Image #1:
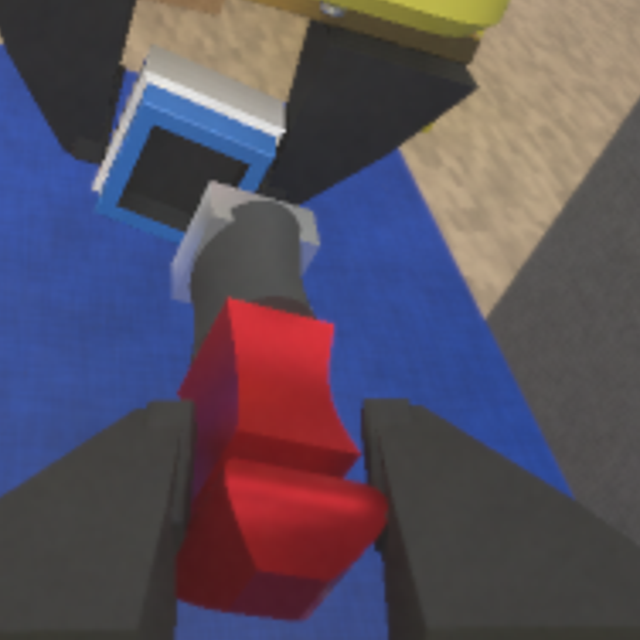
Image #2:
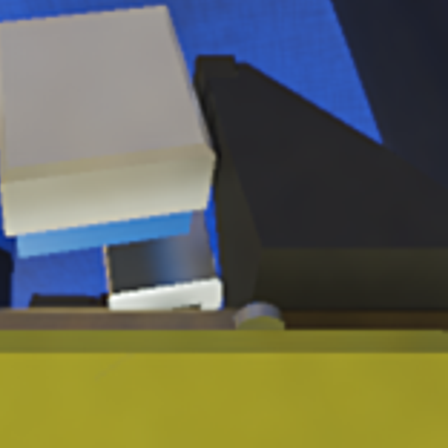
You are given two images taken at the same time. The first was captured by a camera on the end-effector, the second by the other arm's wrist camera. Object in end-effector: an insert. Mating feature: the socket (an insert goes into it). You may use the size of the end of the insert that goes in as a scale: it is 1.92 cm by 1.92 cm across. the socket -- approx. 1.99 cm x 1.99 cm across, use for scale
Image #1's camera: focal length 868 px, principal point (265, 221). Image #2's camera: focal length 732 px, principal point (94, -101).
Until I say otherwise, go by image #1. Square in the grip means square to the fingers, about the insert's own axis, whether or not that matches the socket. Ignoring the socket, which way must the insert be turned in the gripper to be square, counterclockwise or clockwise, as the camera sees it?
It must be turned counterclockwise in the gripper.

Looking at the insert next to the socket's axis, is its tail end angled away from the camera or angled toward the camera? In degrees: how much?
4 deg away

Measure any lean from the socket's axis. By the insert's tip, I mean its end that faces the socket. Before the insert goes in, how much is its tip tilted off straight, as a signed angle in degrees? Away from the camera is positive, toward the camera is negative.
-4°

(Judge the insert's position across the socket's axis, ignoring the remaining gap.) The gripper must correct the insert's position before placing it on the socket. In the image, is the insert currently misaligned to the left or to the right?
To the right

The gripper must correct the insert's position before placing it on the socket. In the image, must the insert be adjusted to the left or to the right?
To the left

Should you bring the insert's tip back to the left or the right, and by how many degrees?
The right, 6°

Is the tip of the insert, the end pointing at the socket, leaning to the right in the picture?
No

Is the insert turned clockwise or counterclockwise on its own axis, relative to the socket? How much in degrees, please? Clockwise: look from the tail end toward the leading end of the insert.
3 deg counterclockwise

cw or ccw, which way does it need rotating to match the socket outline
cw
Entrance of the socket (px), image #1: (182, 185)
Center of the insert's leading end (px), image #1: (241, 234)
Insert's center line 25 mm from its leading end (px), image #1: (251, 335)
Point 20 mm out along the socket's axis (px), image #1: (172, 244)
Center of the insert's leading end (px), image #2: (155, 235)
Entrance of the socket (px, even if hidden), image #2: (92, 171)
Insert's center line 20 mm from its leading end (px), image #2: (160, 284)
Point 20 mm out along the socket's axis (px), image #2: (91, 234)
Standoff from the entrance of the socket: 16 mm
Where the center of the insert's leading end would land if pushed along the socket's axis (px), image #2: (160, 185)
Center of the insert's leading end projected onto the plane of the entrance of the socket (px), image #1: (243, 188)

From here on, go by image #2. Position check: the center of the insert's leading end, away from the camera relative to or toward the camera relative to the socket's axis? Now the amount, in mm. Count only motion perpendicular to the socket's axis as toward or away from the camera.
2 mm toward

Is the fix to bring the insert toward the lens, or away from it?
Away from the lens, 2 mm.
